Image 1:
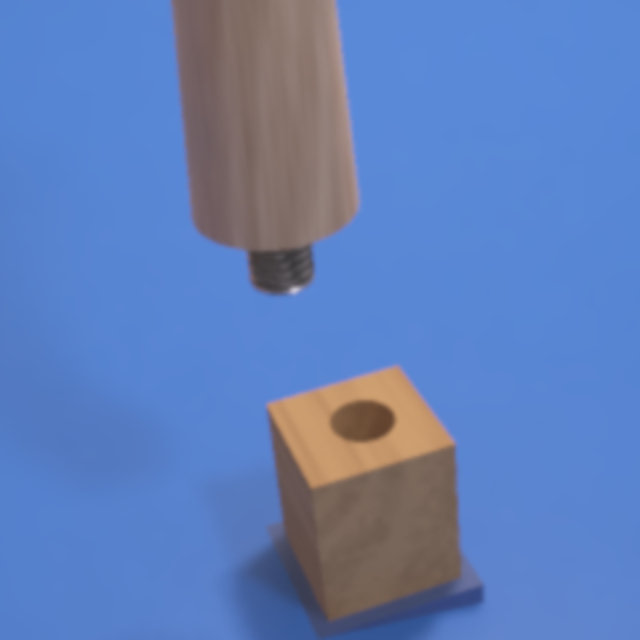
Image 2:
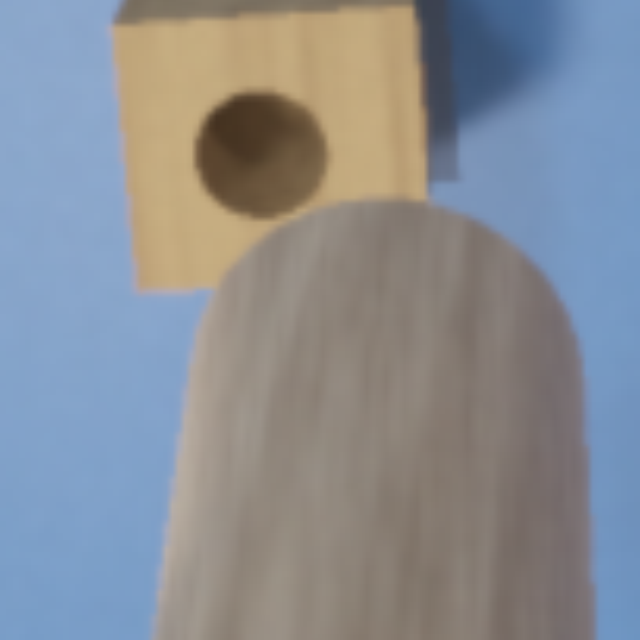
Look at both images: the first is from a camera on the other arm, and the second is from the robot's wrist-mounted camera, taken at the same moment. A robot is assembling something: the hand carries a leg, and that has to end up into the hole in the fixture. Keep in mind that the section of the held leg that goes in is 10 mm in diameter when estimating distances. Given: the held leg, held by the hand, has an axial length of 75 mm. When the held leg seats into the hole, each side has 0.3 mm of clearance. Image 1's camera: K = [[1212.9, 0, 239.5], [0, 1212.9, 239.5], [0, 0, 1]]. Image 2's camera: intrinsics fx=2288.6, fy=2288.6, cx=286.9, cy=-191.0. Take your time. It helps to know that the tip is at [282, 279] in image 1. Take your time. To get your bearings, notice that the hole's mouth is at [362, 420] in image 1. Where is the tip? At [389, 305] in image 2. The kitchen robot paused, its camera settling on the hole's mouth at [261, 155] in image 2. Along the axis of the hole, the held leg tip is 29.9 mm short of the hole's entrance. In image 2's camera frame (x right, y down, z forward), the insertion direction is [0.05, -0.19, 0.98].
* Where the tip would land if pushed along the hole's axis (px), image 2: [390, 152]
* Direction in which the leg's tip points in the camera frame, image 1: [0.11, 0.86, 0.50]
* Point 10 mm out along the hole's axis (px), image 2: [253, 200]

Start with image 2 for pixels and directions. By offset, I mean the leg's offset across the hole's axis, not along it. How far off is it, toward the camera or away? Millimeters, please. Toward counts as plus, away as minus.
+1 mm

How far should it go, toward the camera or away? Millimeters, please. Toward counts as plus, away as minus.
-1 mm

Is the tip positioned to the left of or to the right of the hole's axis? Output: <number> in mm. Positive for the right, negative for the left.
10

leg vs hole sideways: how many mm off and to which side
10 mm, right
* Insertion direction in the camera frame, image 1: [0.12, 0.85, 0.51]
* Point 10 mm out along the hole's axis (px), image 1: [358, 370]
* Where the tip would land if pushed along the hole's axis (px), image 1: [302, 437]
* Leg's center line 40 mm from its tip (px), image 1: [254, 19]
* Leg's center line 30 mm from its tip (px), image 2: [379, 533]
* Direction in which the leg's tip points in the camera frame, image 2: [0.06, -0.19, 0.98]
